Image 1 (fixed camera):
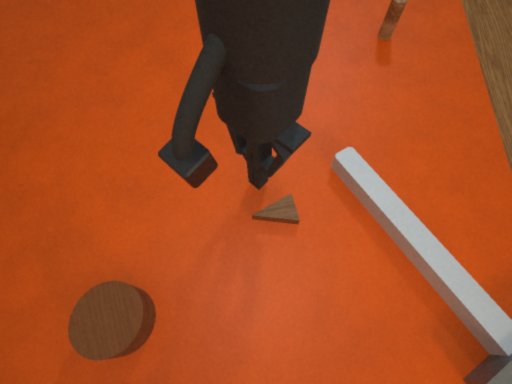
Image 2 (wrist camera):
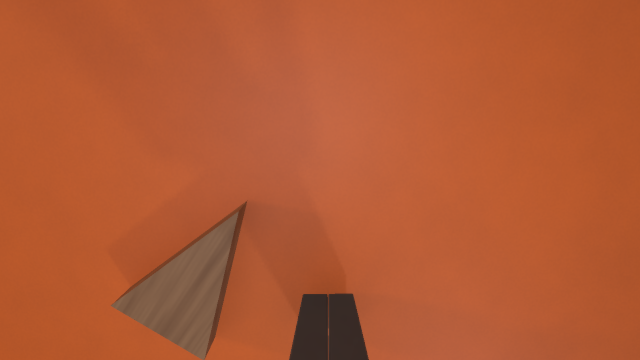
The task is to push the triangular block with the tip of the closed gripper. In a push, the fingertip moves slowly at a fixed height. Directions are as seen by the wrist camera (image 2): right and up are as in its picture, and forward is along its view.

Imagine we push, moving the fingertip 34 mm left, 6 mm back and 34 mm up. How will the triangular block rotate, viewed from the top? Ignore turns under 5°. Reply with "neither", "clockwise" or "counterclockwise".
counterclockwise

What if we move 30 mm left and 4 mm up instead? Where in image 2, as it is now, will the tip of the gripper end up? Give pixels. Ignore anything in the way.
(240, 304)

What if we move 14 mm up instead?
(328, 273)
